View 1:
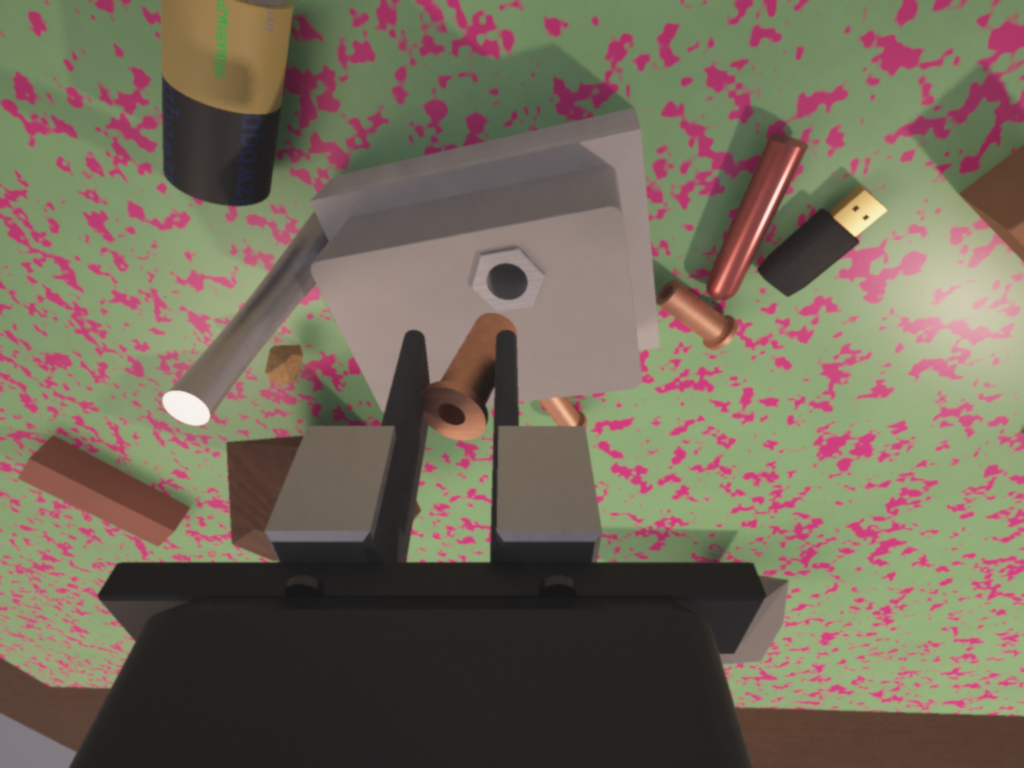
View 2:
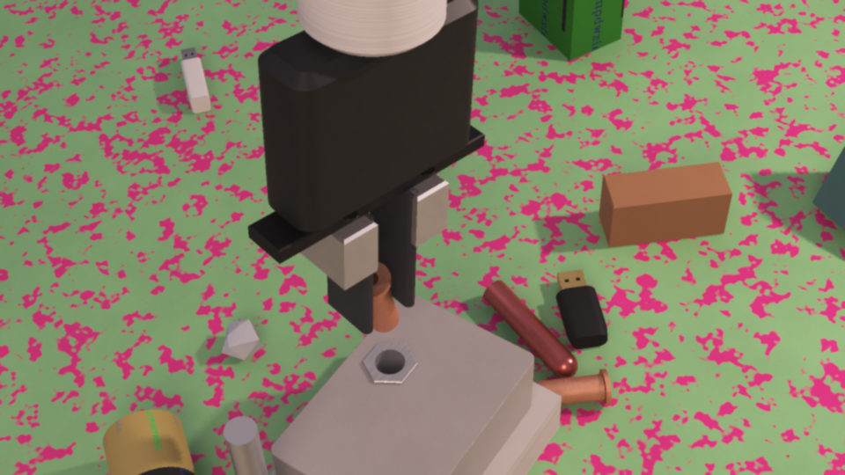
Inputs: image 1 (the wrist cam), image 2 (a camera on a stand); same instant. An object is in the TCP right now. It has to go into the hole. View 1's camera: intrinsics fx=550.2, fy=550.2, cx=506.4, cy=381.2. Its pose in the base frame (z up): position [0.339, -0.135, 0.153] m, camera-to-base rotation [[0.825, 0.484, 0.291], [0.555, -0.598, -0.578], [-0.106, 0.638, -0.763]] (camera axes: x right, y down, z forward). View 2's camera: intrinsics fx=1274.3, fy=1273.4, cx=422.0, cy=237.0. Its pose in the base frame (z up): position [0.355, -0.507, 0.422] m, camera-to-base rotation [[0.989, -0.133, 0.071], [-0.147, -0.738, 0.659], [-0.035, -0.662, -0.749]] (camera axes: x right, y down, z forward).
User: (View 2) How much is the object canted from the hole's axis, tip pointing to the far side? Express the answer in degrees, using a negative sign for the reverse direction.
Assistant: 8.6
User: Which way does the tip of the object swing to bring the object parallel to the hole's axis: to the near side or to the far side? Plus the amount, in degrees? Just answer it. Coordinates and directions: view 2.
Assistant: 8.6° to the near side
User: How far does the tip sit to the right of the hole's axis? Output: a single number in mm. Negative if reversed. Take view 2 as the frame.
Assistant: -0.6
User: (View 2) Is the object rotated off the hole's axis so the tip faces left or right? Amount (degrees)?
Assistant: 7.5° right
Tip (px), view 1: (495, 331)
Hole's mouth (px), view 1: (507, 282)
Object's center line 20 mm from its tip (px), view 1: (468, 383)
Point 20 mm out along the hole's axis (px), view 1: (498, 320)
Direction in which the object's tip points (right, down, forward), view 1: [0.30, -0.64, 0.71]
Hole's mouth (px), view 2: (390, 361)
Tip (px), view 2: (384, 319)
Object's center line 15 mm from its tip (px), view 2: (377, 300)
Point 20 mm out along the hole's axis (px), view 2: (387, 331)
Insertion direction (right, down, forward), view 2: [0.03, 0.66, 0.75]
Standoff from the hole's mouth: 26.6 mm
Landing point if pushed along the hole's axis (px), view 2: (388, 360)
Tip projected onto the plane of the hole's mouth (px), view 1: (507, 279)
